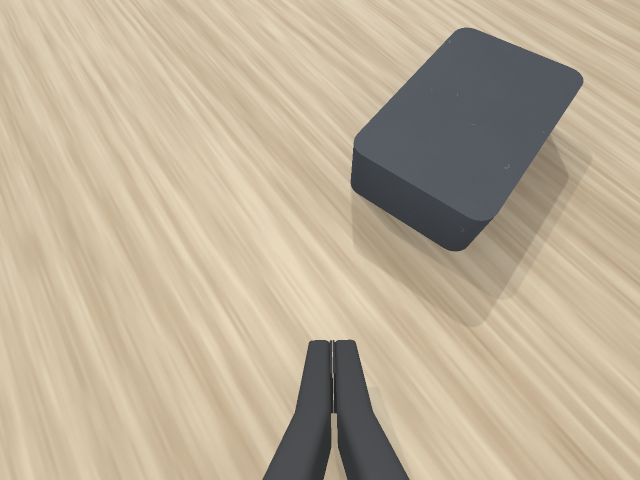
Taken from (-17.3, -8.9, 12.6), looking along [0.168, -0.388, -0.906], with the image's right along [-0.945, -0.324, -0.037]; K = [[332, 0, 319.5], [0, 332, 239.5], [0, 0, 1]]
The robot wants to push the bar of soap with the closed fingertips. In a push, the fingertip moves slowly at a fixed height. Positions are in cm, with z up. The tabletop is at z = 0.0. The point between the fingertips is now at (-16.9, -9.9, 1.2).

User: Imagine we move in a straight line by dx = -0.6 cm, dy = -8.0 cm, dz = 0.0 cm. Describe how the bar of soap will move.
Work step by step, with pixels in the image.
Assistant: The push goes from (332, 359) to (405, 171).
In the image, it goes mostly up.
The center of mass is at (461, 132).
The push's line passes left of the center of mass.
Pushing up, left of the center of mass, turns it clockwise.
Answer: It slides, and turns clockwise by about 5° (seen from above).

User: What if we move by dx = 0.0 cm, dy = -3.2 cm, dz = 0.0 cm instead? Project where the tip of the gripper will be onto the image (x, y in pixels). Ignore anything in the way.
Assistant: (360, 269)

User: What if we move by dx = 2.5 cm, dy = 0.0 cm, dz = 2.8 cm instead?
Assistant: (241, 316)
